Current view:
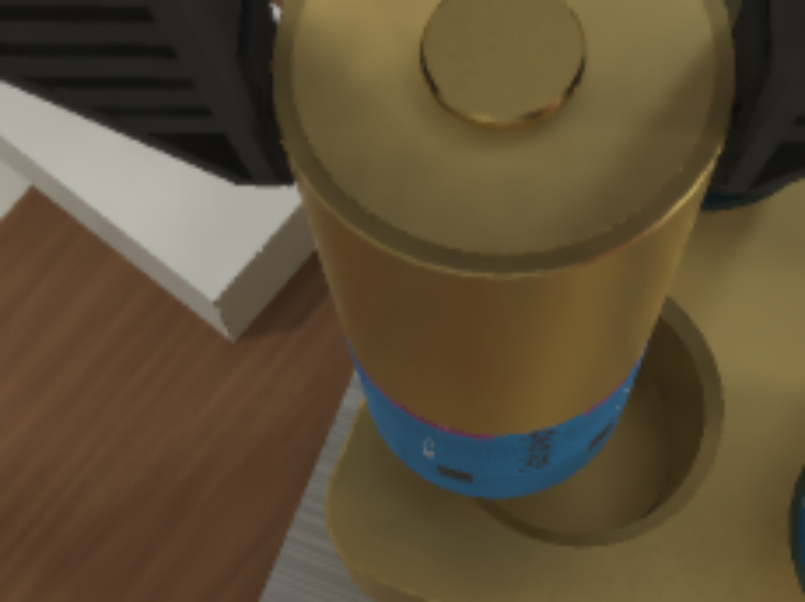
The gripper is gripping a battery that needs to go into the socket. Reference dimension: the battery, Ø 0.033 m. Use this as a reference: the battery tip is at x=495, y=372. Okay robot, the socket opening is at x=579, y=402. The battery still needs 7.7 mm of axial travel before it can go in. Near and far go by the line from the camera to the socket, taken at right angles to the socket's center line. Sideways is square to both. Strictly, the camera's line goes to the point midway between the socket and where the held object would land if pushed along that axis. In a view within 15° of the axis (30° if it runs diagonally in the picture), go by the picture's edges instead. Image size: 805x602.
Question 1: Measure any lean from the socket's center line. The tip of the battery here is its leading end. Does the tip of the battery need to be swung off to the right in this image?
No.
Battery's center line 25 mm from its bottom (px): x=497, y=284
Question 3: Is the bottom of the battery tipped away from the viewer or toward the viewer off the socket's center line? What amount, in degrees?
2.0 deg toward
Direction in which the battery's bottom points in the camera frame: [0.02, 0.23, 0.97]
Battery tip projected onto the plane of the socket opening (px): x=490, y=389
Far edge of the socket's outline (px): x=626, y=287
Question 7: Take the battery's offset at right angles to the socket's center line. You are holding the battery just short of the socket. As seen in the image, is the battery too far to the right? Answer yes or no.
No
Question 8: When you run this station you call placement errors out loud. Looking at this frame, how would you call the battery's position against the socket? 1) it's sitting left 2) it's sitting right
1
